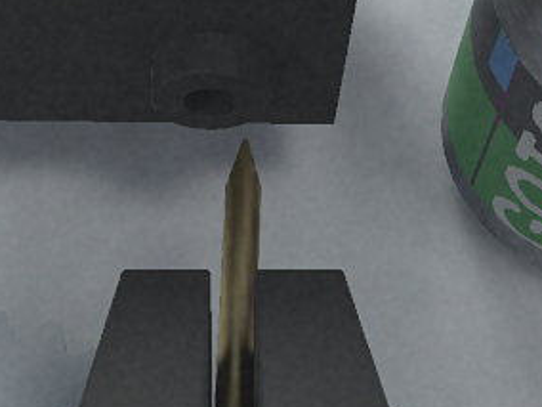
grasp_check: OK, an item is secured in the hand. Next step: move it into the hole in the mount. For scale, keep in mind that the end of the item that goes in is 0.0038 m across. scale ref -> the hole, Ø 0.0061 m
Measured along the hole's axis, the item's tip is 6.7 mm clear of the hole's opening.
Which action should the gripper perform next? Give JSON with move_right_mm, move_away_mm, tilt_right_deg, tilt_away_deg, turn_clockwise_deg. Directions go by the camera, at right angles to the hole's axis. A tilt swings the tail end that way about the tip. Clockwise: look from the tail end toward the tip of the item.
{"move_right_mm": -3.9, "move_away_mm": 3.7, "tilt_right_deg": 2, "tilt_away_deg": 0, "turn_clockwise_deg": 0}
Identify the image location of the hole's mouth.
(209, 102)
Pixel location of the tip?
(245, 139)
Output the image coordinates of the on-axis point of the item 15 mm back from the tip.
(240, 268)
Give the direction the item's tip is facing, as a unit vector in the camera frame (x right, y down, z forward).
[0.04, -0.87, 0.49]
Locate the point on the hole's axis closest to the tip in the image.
(209, 155)
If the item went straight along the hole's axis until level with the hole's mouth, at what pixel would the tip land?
(245, 85)
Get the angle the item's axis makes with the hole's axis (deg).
2
